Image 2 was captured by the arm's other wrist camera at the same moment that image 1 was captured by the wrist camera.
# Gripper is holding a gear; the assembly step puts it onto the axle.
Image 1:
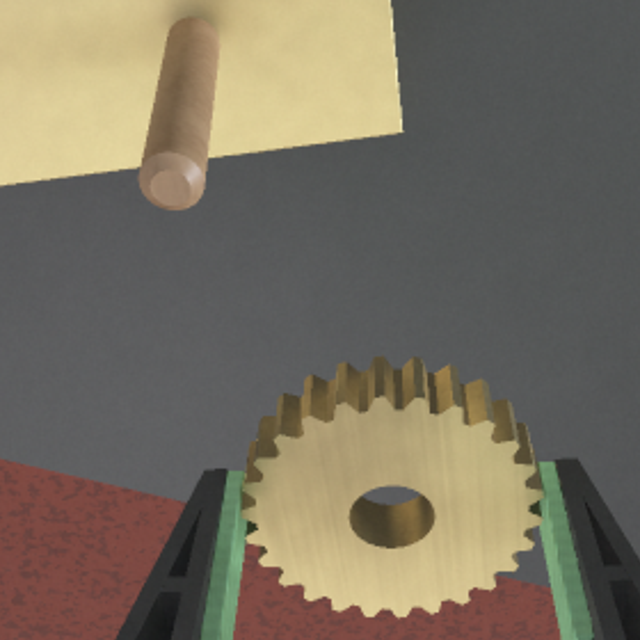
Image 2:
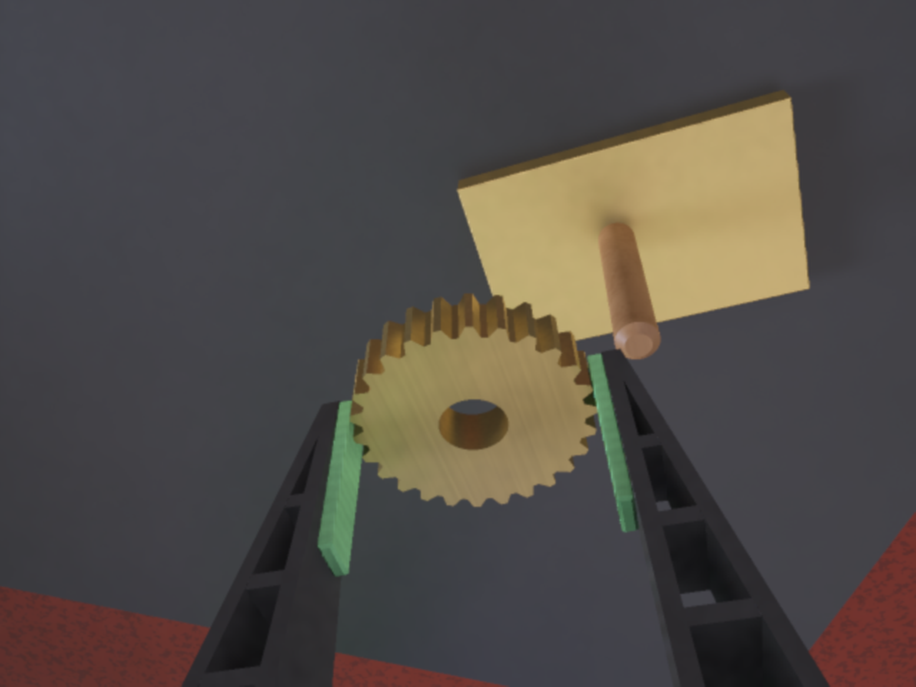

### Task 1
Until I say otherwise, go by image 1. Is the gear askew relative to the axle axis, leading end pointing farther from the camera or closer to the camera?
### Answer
Farther

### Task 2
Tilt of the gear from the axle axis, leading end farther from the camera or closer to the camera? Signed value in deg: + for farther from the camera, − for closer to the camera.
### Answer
5.3

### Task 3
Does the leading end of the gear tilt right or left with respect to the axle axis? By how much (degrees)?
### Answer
3.7° right

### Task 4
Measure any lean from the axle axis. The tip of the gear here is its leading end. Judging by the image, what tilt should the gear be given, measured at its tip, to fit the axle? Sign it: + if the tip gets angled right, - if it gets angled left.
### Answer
-3.7°

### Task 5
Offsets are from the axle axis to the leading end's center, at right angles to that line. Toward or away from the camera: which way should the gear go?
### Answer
Toward the camera

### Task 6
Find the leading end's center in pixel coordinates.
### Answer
(390, 474)

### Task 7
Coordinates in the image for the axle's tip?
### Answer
(170, 188)

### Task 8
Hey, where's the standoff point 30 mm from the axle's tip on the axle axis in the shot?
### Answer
(152, 303)

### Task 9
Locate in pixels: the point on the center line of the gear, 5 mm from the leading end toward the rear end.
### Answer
(391, 498)

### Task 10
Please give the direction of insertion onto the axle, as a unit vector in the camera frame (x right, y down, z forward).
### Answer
[-0.06, -0.70, 0.71]

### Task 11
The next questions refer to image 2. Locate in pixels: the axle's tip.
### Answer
(638, 345)

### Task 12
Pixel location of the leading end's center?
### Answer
(472, 389)

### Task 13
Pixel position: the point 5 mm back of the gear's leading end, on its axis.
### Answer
(473, 409)

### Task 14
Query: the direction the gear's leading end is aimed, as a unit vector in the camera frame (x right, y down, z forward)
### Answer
[0.00, -0.63, 0.78]

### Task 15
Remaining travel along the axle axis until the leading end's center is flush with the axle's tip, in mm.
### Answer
42 mm

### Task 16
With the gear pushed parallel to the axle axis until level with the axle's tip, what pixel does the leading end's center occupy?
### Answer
(482, 276)

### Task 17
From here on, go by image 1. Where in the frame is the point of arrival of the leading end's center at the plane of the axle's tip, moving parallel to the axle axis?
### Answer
(372, 301)

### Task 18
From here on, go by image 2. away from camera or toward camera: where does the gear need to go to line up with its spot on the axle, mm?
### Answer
away from camera, 21 mm

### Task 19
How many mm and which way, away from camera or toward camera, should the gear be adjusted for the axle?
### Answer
21 mm away from the camera.
